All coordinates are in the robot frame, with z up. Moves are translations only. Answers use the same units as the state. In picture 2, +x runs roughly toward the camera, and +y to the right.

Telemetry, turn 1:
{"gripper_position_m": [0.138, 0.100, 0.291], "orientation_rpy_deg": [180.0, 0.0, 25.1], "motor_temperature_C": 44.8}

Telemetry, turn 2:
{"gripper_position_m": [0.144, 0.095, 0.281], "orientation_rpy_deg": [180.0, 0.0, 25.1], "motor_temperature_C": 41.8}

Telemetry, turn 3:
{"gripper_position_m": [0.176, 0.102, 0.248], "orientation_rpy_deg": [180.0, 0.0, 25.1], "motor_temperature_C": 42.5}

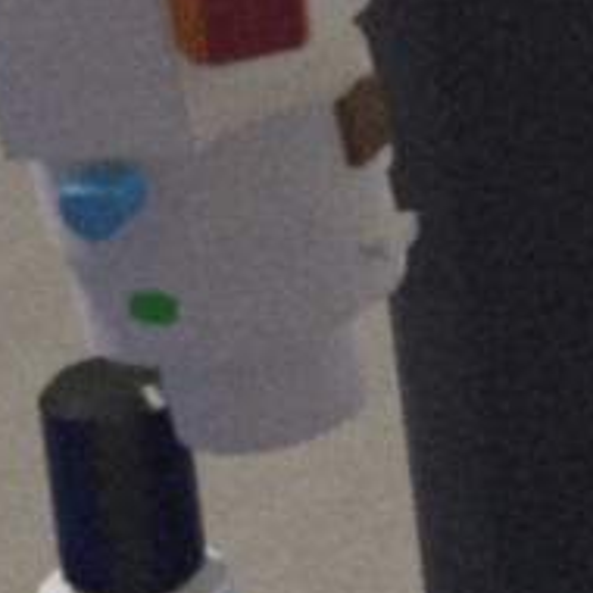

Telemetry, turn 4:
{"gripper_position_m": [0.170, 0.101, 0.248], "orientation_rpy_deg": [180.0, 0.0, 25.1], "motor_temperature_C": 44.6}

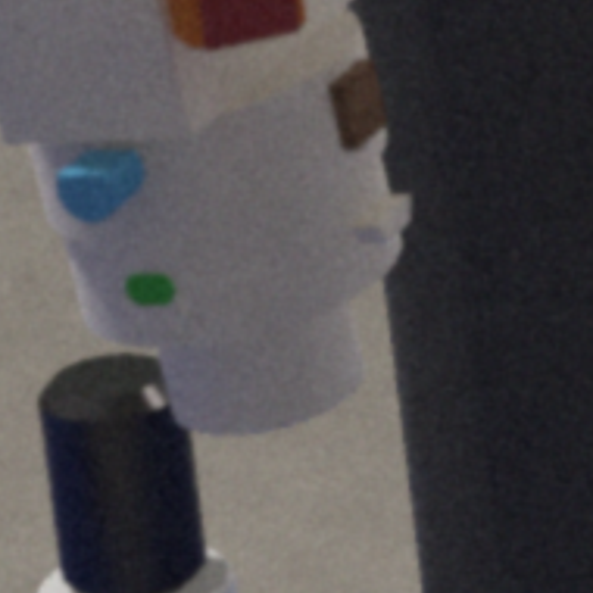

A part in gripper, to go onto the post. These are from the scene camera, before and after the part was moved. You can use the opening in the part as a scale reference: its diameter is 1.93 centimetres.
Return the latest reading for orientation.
[180.0, 0.0, 25.1]
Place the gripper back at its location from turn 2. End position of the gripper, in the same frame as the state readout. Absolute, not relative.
[0.144, 0.095, 0.281]
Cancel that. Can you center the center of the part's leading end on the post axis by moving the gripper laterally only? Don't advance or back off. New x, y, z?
[0.151, 0.080, 0.248]
